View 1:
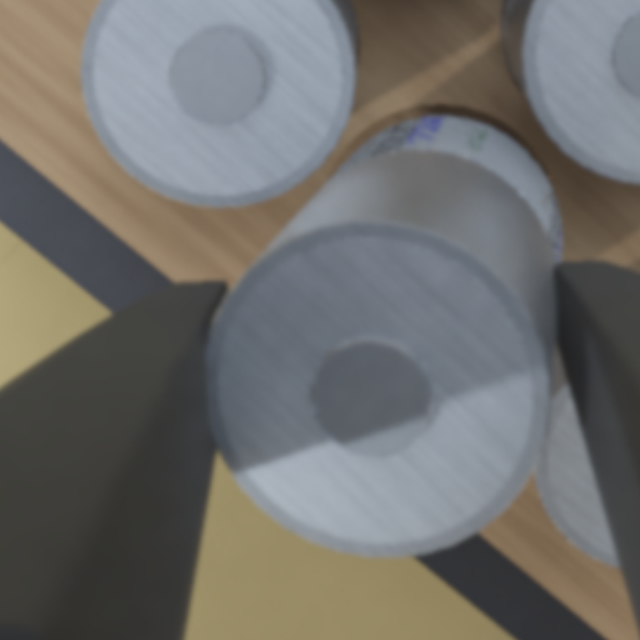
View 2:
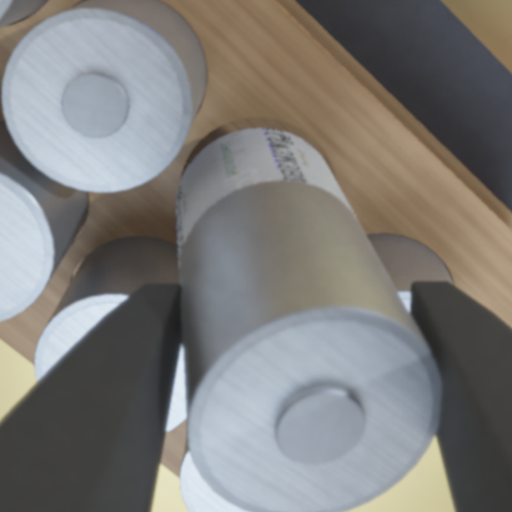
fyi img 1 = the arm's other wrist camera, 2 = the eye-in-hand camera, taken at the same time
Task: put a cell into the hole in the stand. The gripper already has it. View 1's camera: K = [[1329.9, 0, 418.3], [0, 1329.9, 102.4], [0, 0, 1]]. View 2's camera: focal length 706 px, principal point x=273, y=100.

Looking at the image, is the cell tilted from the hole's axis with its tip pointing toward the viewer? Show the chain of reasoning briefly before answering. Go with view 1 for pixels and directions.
Tip at x=442, y=233
50 mm back along its center line: x=390, y=354
If it were straight, that would be at x=469, y=381
The difference has a component of 38.4 px toward the viewer
At about 9.27 px/mm, that's 38.4 / 9.27 = 4.1 mm
Its rear end leans asin(4.1 / 50) = 5° that way, so its tip points away from the viewer
So: No
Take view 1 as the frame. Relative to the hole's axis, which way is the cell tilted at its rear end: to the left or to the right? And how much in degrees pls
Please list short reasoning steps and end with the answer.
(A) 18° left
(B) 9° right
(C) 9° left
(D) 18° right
Tip at x=442, y=233
50 mm back along its center line: x=390, y=354
If it were straight, that would be at x=469, y=381
The difference has a component of 73.3 px to the left
At about 9.88 px/mm, that's 73.3 / 9.88 = 7.4 mm
Its rear end leans asin(7.4 / 50) = 9° that way, so its tip points to the right
So: C
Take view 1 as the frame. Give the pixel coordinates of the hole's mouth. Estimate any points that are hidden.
x=438, y=220
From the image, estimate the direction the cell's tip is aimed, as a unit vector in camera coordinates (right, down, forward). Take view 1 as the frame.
[0.12, -0.15, 0.98]
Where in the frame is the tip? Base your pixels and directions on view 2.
x=256, y=202
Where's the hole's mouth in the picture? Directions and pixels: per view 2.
x=258, y=192
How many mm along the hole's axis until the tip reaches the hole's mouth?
5.6 mm
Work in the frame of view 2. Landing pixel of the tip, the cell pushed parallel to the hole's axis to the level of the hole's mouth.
x=257, y=191
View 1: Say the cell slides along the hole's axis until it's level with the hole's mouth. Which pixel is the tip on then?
x=439, y=221
